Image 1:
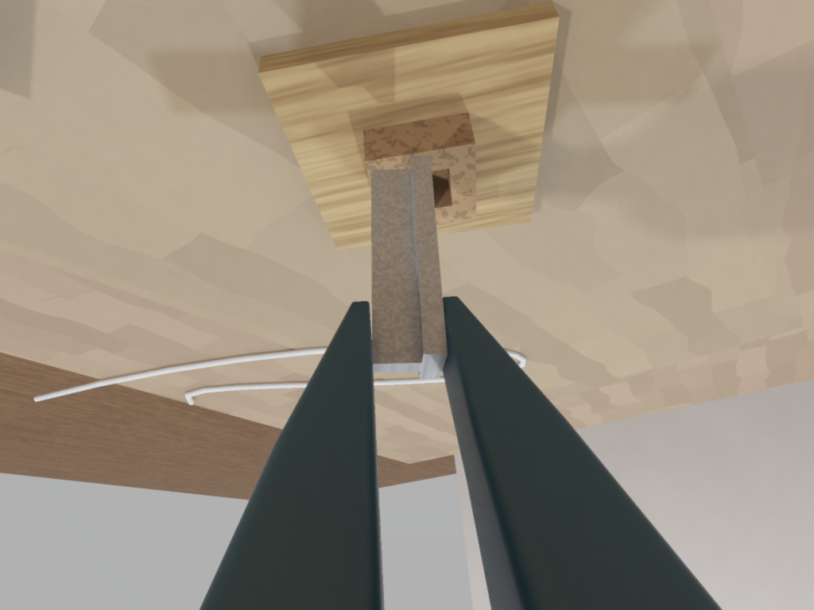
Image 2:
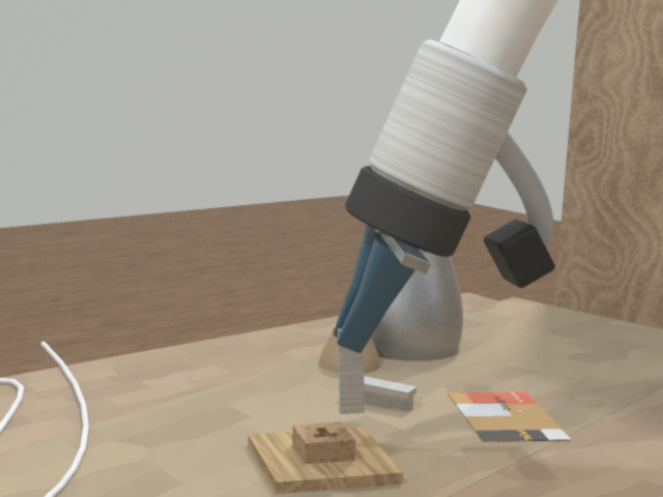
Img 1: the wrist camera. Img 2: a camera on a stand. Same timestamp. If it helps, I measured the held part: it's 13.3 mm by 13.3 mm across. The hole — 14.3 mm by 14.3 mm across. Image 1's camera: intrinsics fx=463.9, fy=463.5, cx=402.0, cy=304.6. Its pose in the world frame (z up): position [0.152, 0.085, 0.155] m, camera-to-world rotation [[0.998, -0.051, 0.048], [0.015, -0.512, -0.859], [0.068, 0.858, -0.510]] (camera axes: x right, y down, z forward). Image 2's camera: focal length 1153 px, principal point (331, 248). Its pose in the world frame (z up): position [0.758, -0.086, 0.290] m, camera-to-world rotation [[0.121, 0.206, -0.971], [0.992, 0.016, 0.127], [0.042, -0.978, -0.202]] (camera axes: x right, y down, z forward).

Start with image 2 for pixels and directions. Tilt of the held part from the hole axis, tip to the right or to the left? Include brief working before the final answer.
Tip at (350, 409)
30 mm back along its center line: (349, 357)
If it were straight, that would be at (353, 357)
The difference has a component of 3.5 px to the left
At about 1.82 px/mm, that's 3.5 / 1.82 = 1.9 mm
Its rear end leans asin(1.9 / 30) = 4° that way, so its tip points to the right
Final answer: Right

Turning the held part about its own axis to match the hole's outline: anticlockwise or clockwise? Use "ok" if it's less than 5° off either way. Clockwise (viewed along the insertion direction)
Anticlockwise

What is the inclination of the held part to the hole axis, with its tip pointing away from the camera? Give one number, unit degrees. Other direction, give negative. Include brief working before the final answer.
Tip at (350, 409)
30 mm back along its center line: (349, 357)
If it were straight, that would be at (353, 357)
The difference has a component of 0.4 px further from the camera
At about 0.54 px/mm, that's 0.4 / 0.54 = 0.7 mm
Its rear end leans asin(0.7 / 30) = 1° that way, so its tip points nearer to the camera
Final answer: -1

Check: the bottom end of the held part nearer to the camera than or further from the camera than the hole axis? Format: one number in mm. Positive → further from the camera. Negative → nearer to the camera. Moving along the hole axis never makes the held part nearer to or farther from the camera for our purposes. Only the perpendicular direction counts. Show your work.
Image 2: tip at (350, 409), hole at (323, 432)
Image 1: tip at (399, 176), hole at (425, 192)
Let g be the gap along the axis, d the offset away from image 2's camera, and s the offset to the right in image 2
s ≈ 14.3 mm
In image 2 it looks 12.8 mm out along the axis: 0.94 g + 0.35 d = 12.8
In image 1 it looks -5.5 mm across the axis (right is positive): -0.96 d + 0.29 s = -5.5
Solving: g = 9.9 mm, d = 10.0 mm
Final answer: 10.0

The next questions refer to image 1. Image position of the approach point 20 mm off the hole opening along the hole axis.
(432, 249)

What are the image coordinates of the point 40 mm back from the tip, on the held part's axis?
(406, 332)

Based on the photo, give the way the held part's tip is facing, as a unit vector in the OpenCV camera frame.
[-0.04, -0.89, 0.46]

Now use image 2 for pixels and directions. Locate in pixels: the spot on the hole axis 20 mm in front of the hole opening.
(325, 397)

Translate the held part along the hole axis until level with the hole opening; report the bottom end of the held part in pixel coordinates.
(350, 427)

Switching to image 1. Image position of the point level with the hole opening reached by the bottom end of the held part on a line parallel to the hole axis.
(397, 147)

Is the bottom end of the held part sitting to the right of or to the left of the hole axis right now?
Left

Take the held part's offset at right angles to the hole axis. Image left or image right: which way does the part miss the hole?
Image left

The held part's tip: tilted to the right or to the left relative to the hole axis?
Right
